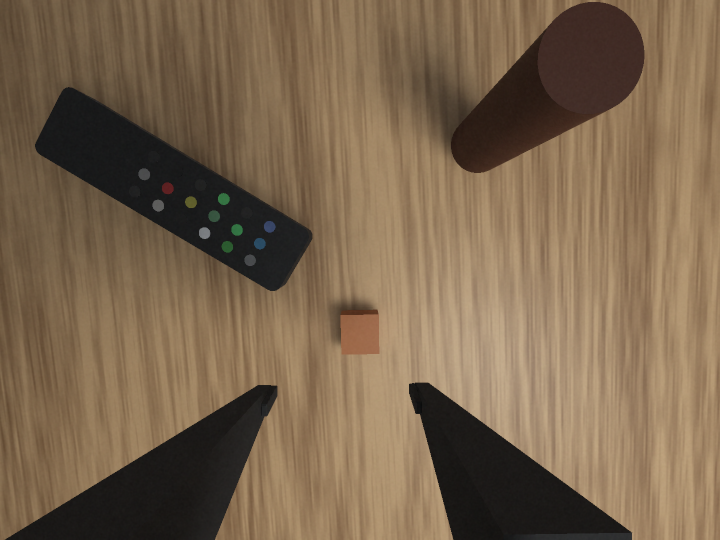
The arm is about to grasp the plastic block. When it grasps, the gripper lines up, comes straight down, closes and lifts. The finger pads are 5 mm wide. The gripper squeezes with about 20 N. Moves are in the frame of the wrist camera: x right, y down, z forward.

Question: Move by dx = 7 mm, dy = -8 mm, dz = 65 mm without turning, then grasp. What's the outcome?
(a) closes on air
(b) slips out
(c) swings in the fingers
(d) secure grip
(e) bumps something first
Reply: a
